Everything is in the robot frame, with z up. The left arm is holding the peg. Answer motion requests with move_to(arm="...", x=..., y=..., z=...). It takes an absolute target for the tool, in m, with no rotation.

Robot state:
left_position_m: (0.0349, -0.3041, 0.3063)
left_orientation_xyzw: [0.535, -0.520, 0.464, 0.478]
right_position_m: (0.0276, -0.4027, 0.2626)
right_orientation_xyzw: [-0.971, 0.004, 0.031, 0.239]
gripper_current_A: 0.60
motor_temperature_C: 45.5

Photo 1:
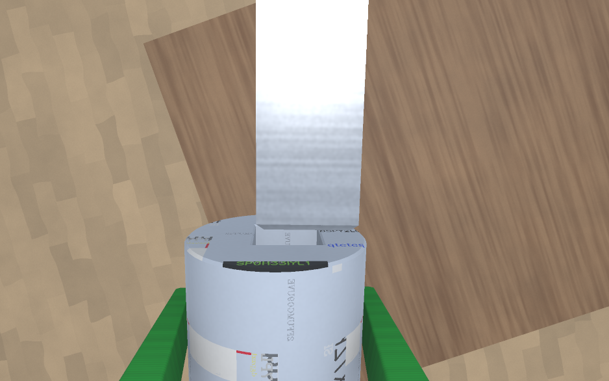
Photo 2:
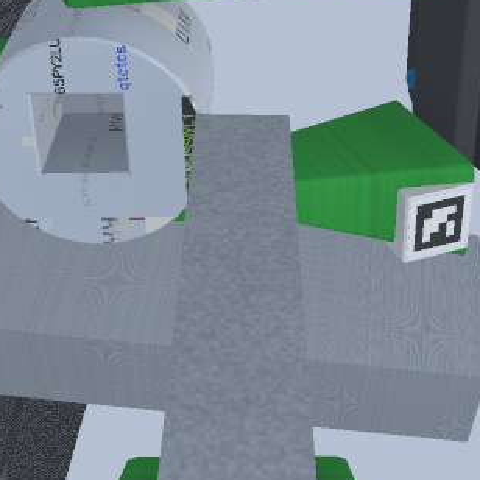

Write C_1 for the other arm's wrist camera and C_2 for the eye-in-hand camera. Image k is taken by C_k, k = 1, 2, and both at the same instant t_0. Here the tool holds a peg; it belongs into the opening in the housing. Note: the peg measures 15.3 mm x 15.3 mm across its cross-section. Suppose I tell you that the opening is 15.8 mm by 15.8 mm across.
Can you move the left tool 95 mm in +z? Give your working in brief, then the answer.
Now at (0.0349, -0.3041, 0.3063)
Move by (0.0000, 0.0000, 0.0950)
x: 0.0349 + 0.0000 = 0.0349
y: -0.3041 + 0.0000 = -0.3041
z: 0.3063 + 0.0950 = 0.4013
=> move_to(arm="left", x=0.0349, y=-0.3041, z=0.4013)
